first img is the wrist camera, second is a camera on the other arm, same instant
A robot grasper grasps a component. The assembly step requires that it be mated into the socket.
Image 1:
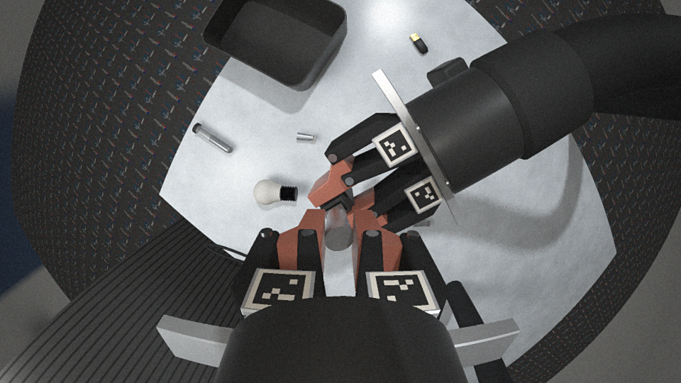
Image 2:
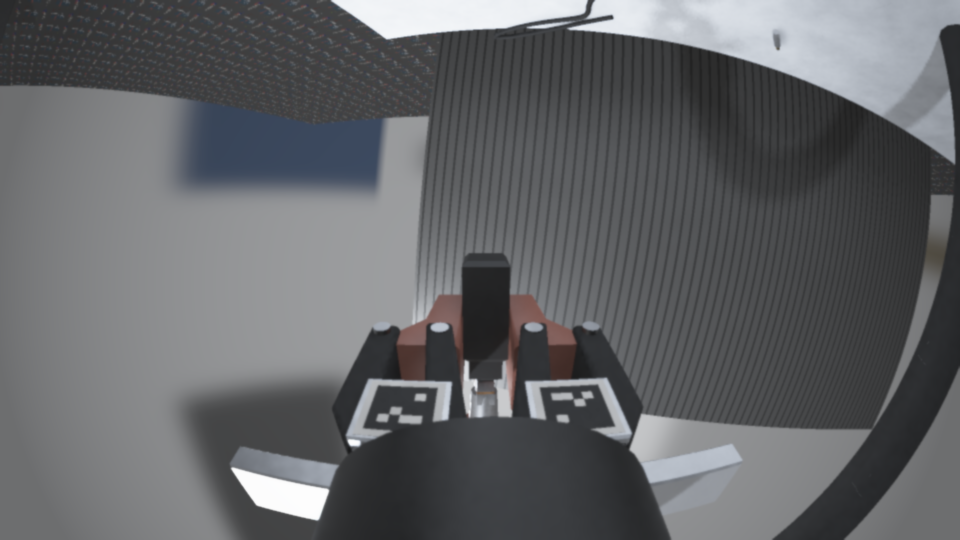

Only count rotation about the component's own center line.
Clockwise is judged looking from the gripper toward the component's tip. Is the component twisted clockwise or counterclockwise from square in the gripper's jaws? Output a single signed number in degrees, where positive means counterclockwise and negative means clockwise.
31
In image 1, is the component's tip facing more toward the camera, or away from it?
away
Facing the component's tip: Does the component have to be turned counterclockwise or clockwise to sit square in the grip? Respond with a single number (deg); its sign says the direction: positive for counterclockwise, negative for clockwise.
31
